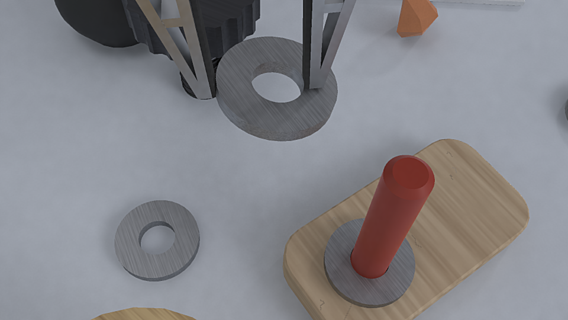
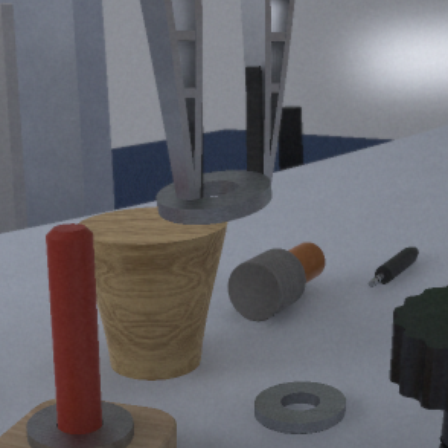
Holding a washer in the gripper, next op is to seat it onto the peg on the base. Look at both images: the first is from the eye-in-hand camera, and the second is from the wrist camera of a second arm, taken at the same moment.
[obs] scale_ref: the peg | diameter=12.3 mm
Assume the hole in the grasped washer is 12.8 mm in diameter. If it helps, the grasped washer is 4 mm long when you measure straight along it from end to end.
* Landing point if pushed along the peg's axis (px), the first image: [274, 101]

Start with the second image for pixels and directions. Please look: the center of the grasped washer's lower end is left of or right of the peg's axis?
Right

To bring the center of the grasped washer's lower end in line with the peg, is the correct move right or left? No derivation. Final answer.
Left
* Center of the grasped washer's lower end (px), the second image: [215, 203]
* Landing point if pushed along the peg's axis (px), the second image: [215, 218]
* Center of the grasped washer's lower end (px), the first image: [275, 92]
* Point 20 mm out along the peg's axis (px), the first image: [433, 124]
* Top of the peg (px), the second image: [69, 227]
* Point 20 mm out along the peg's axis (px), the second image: [64, 150]
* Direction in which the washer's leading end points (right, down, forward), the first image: [-0.17, 0.53, 0.83]
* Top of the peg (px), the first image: [410, 173]

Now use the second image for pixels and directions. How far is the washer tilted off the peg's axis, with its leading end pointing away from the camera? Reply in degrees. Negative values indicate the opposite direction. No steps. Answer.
6

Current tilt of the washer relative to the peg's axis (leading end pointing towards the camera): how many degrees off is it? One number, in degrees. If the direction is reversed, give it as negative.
-6

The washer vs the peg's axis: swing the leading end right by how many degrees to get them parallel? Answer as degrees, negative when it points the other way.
-6

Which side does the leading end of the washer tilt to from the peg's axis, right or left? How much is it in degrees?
6° right
